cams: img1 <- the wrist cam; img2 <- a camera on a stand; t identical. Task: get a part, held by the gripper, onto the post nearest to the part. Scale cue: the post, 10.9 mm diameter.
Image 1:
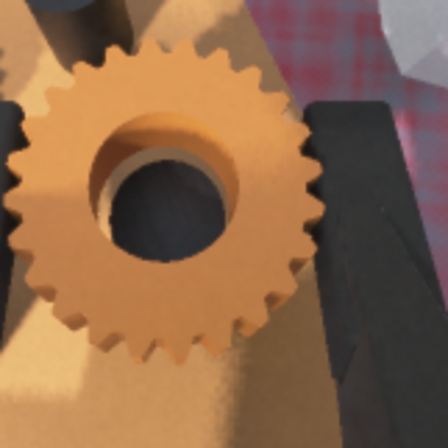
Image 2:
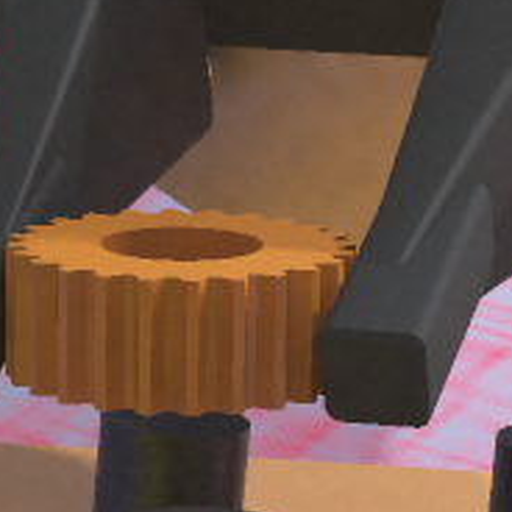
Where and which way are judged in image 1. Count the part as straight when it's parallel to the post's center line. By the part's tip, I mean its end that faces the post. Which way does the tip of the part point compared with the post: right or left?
Left
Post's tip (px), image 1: (166, 217)
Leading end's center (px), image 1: (164, 211)
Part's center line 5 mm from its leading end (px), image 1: (163, 197)
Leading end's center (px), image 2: (180, 373)
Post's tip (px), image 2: (175, 417)
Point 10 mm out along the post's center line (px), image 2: (188, 283)
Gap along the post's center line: 3 mm
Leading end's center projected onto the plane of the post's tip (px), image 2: (176, 417)
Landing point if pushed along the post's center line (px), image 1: (166, 218)

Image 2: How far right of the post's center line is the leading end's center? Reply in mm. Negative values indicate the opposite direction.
0
